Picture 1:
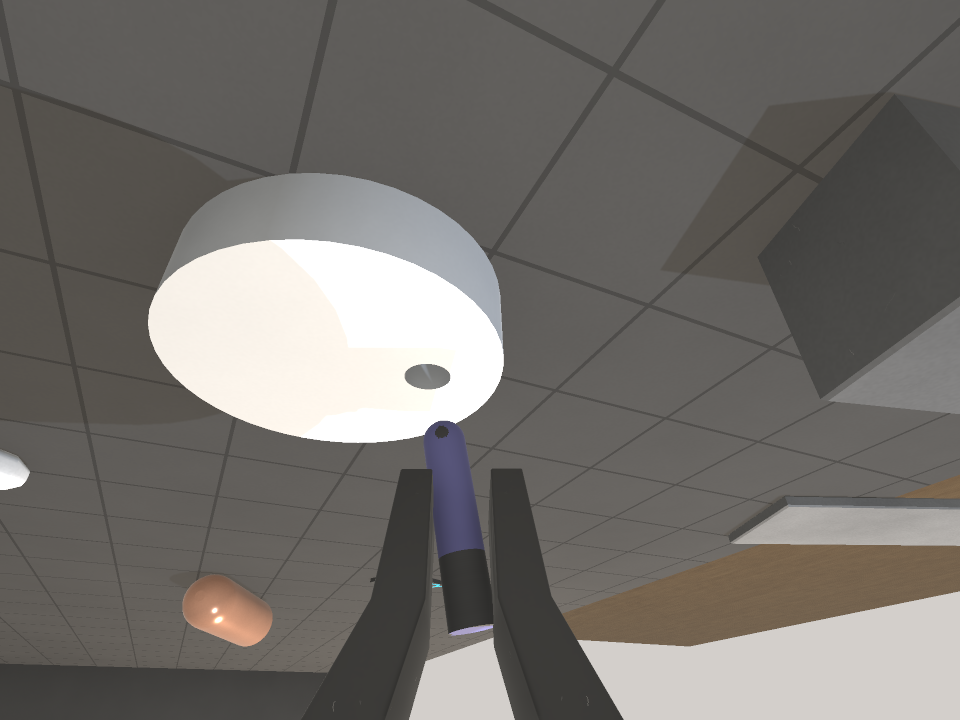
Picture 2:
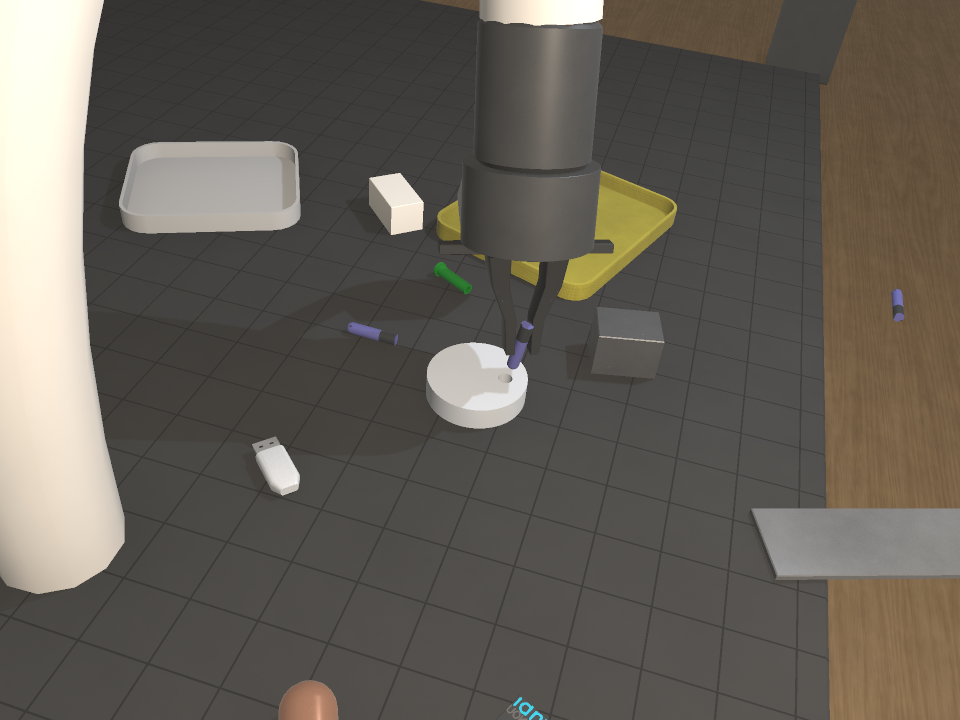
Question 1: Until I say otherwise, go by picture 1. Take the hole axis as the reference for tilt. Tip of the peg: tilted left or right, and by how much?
Left by 9.2°
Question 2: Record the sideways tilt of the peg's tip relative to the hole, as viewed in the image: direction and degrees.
Left, 9.2°
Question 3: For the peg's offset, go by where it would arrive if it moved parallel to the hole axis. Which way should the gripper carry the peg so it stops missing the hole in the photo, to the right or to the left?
It should carry it to the left.
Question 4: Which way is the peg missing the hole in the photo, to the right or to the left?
It's missing it to the right.
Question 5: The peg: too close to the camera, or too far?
Too far
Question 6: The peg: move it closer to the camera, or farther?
Closer
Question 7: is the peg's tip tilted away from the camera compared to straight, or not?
no
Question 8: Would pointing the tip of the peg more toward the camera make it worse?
Yes
